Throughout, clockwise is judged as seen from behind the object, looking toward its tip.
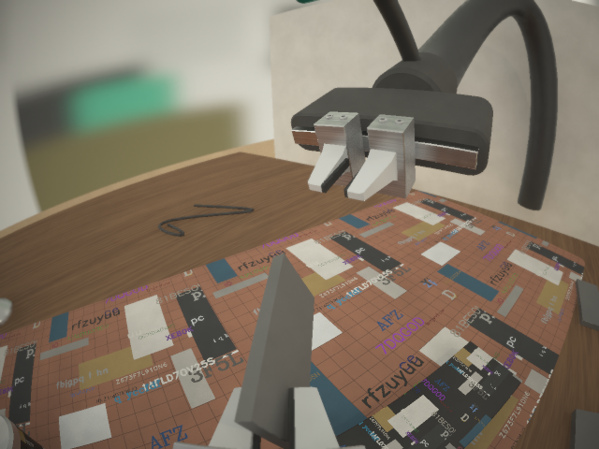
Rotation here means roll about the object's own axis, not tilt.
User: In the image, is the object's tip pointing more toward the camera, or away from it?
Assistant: Away
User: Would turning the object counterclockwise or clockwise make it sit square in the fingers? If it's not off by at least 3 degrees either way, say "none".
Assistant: Clockwise
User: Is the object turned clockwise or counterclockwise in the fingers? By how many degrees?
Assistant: Counterclockwise, 26 degrees
